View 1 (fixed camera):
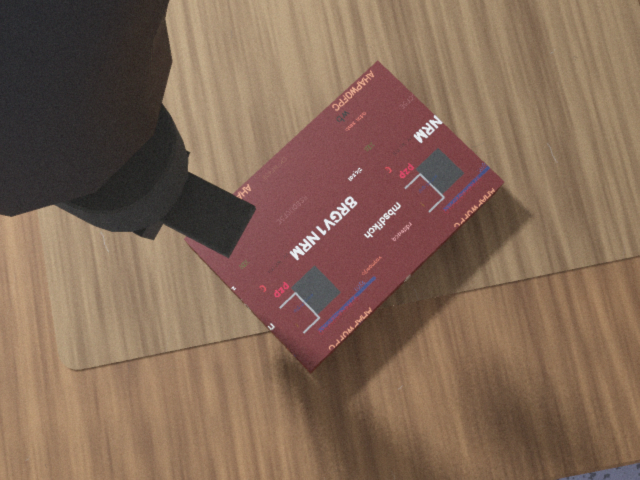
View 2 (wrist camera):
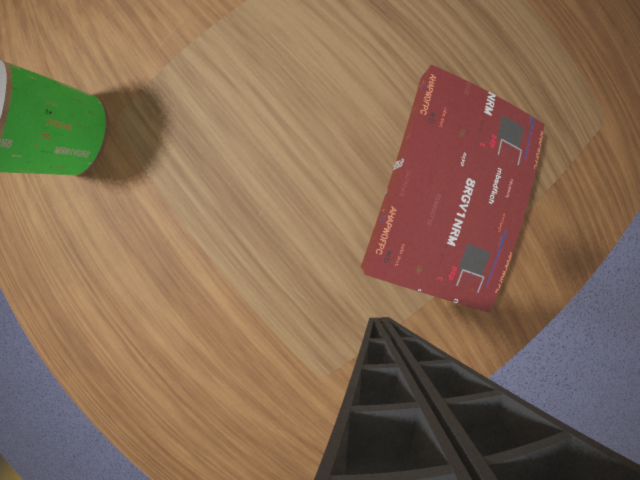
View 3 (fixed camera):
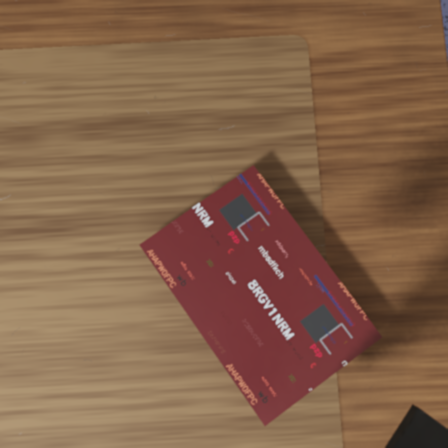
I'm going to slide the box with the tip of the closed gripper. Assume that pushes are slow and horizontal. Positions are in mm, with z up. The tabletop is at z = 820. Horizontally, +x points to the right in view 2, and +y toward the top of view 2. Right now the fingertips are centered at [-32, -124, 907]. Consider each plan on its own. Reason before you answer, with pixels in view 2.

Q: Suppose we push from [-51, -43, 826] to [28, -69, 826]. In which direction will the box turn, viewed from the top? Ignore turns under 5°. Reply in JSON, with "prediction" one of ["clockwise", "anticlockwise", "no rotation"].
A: Center of mass: [461, 191]
Path: [332, 160] to [445, 201]
Looking along the push, its line passes 10 mm right of the center of mass.
Pushing on the right turns it counterclockwise.
Answer: {"prediction": "anticlockwise"}

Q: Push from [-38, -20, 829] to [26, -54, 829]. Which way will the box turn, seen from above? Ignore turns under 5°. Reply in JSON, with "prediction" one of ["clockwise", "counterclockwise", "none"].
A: Center of mass: [461, 191]
Path: [351, 126] to [445, 180]
Looking along the push, its line passes 1 mm left of the center of mass.
That leaves almost no lever to turn it.
Answer: {"prediction": "none"}

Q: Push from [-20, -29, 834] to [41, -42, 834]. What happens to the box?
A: Center of mass: [461, 191]
Path: [380, 138] to [466, 164]
Looking along the push, its line passes 19 mm left of the center of mass.
Pushing on the left turns it clockwise.
Answer: It slides, and turns clockwise by about 20° (seen from above).

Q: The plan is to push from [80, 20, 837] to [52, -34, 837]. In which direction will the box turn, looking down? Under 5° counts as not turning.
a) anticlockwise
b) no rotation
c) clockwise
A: Center of mass: [461, 191]
Path: [508, 86] to [481, 152]
Looking along the push, its line passes 1 mm right of the center of mass.
That leaves almost no lever to turn it.
Answer: b

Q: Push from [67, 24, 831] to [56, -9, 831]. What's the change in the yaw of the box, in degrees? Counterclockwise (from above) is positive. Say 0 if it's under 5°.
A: Center of mass: [461, 191]
Path: [489, 80] to [481, 120]
Looking along the push, its line passes 1 mm left of the center of mass.
That leaves almost no lever to turn it.
Answer: 0

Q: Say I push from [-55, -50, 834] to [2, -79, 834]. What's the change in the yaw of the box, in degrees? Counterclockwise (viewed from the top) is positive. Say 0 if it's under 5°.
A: Center of mass: [461, 191]
Path: [325, 170] to [413, 215]
Looking along the push, its line passes 32 mm right of the center of mass.
Pushing on the right turns it counterclockwise.
Answer: 15
